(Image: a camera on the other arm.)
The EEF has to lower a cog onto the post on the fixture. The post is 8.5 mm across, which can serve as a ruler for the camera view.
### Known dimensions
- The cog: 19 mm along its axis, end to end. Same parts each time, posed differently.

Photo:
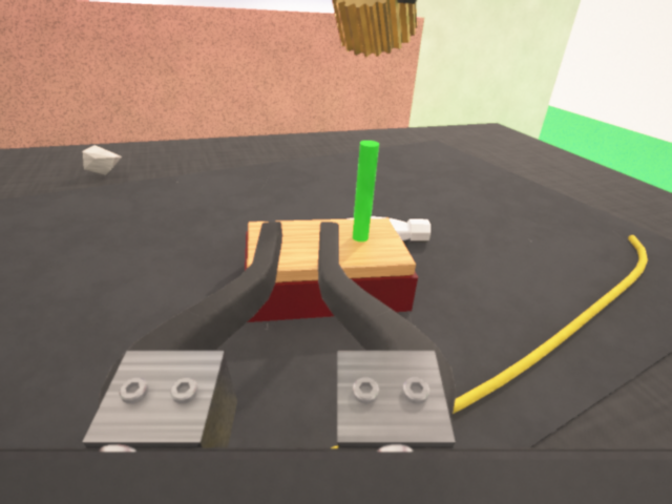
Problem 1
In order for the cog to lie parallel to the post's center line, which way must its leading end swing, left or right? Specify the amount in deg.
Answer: left, 12 degrees
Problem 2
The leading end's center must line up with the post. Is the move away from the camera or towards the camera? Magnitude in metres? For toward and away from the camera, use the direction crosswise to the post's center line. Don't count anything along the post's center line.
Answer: towards, 0.0027 m
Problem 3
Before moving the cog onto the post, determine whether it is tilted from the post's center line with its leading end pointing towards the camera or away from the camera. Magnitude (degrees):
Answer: away, 30 degrees
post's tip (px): [369, 143]

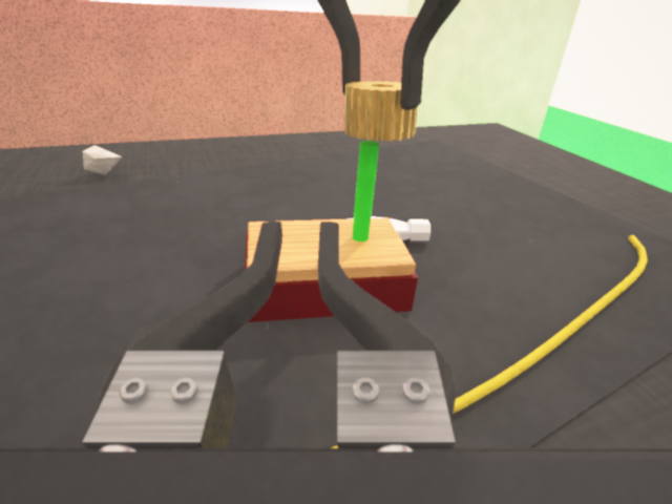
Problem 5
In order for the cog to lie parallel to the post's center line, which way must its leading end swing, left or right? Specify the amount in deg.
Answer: left, 3 degrees
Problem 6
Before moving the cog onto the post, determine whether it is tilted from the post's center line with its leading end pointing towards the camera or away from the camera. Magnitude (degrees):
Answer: towards, 3 degrees
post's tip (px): [369, 143]

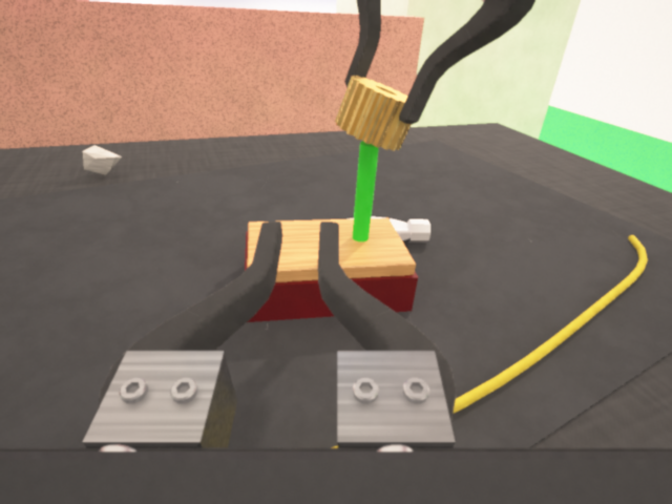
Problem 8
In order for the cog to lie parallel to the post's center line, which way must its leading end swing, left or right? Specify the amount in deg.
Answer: right, 17 degrees
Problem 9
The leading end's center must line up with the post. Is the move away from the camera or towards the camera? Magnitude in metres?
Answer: away, 0.0030 m
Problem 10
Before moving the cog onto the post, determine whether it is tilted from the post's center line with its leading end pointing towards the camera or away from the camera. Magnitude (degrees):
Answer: towards, 3 degrees
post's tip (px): [369, 143]

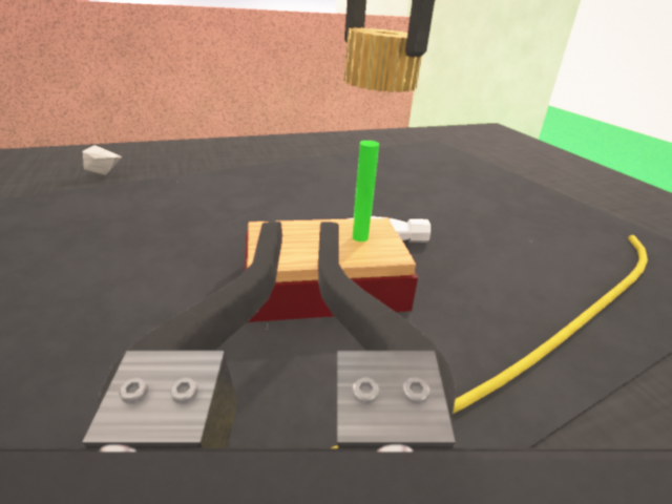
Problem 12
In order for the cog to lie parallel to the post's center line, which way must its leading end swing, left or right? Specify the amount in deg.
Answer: right, 2 degrees
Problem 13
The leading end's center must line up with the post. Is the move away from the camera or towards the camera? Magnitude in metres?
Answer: towards, 0.0034 m
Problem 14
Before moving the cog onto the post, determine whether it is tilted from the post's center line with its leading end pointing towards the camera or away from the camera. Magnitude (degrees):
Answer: away, 1 degree
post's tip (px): [369, 143]

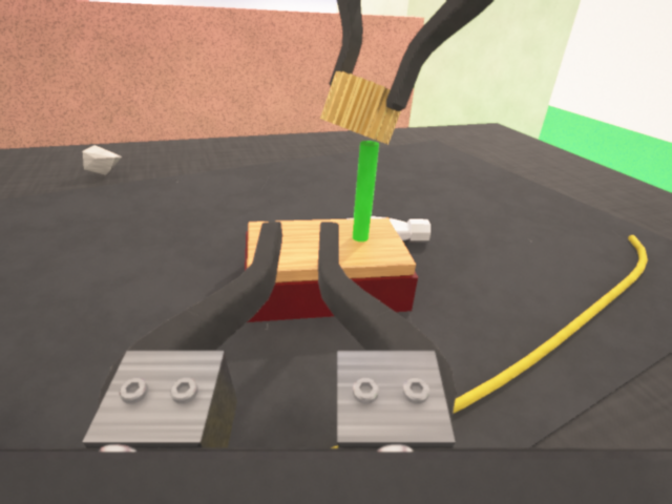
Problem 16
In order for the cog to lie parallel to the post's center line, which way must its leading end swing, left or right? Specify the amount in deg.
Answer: right, 16 degrees
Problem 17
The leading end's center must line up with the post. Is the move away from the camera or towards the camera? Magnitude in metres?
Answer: away, 0.0066 m
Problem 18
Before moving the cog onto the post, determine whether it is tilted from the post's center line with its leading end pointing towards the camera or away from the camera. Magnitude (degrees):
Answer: towards, 15 degrees
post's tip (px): [369, 143]

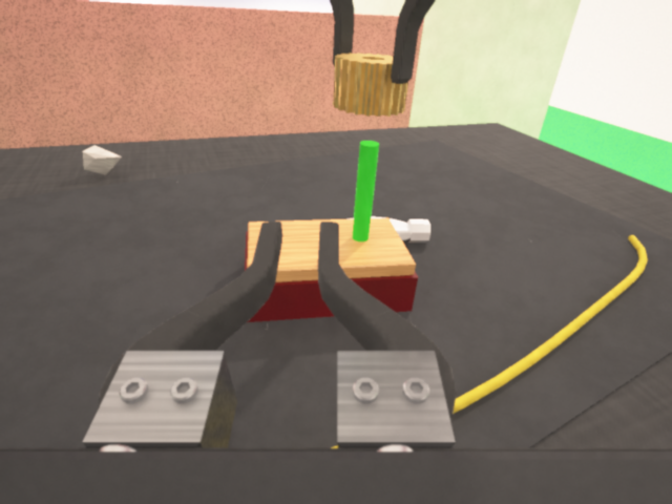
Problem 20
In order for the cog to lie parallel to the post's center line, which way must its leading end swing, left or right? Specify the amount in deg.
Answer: 0 degrees
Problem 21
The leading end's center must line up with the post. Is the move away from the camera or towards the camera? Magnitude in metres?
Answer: towards, 0.0007 m
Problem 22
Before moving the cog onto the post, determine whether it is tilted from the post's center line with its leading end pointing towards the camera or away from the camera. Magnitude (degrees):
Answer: 0 degrees
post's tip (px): [369, 143]

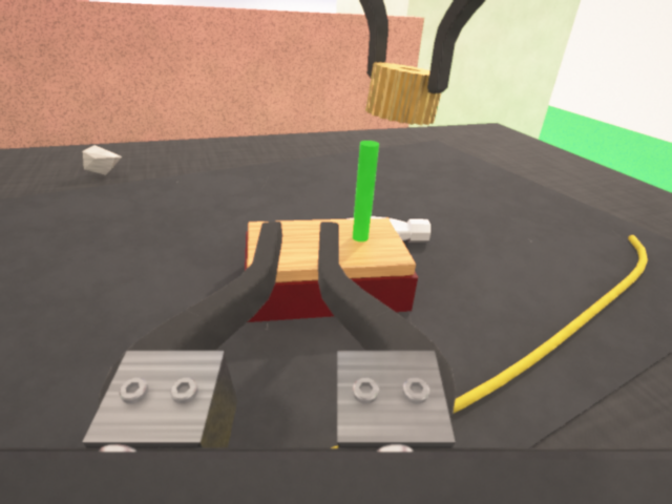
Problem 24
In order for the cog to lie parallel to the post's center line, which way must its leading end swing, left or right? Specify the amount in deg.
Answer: right, 5 degrees
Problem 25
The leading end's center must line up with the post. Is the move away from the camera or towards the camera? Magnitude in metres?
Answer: towards, 0.0067 m
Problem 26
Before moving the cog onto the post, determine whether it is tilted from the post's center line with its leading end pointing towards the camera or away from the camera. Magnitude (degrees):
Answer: towards, 3 degrees
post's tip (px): [369, 143]

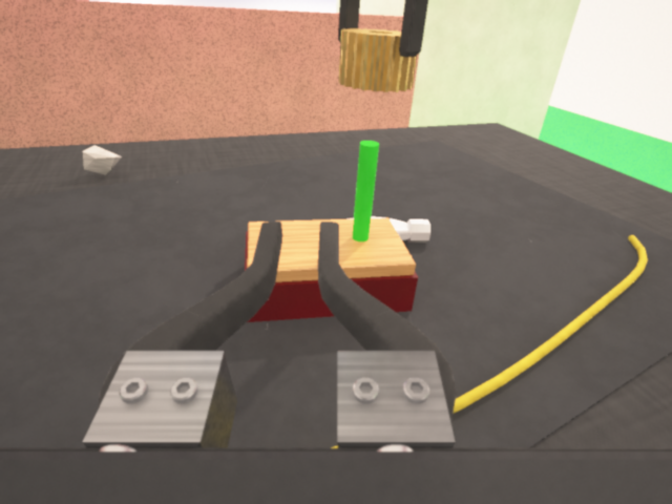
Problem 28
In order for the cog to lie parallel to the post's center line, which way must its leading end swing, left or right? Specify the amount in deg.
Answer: 0 degrees
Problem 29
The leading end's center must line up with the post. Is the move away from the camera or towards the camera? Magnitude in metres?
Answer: 0.0000 m
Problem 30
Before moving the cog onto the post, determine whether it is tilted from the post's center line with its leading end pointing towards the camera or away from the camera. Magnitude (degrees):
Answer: 0 degrees
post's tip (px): [369, 143]
